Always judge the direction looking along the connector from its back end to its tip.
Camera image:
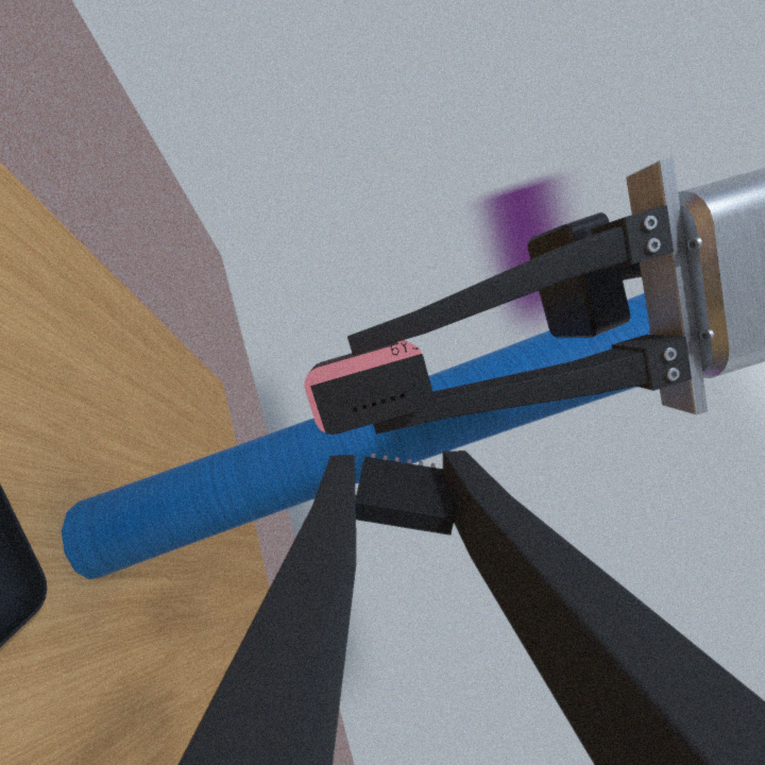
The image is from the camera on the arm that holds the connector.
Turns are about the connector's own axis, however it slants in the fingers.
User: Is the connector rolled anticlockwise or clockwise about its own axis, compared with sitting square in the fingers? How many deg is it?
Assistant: 9° clockwise
